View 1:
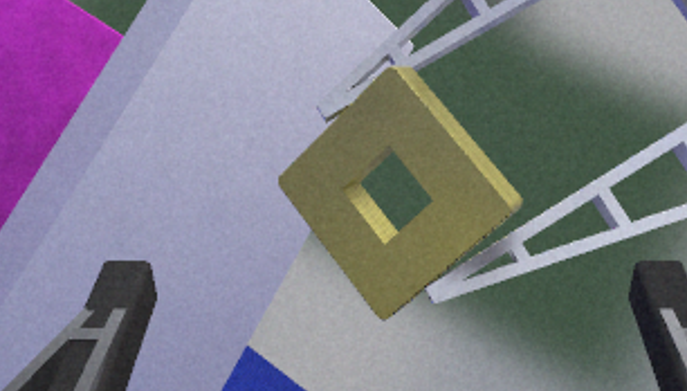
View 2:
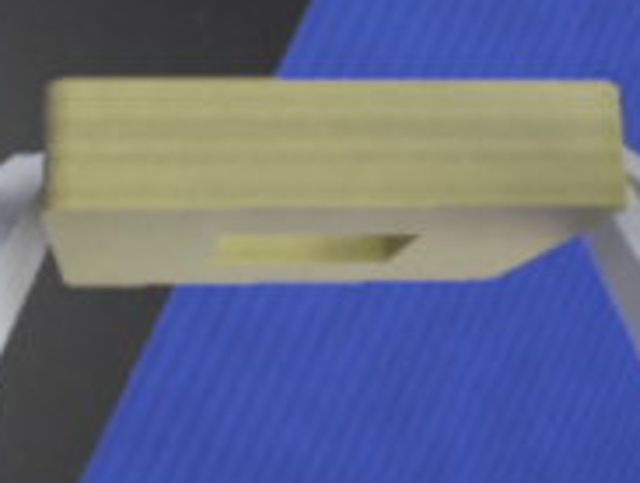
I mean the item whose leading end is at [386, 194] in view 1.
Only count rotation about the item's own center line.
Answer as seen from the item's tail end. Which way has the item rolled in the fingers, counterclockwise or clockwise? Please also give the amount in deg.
Clockwise, 8°
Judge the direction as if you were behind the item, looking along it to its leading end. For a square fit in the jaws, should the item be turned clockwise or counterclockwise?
Counterclockwise
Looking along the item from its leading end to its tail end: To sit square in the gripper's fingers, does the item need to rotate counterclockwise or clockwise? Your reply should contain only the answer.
Clockwise
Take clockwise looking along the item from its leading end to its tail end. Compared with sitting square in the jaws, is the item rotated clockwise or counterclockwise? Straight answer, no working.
Counterclockwise
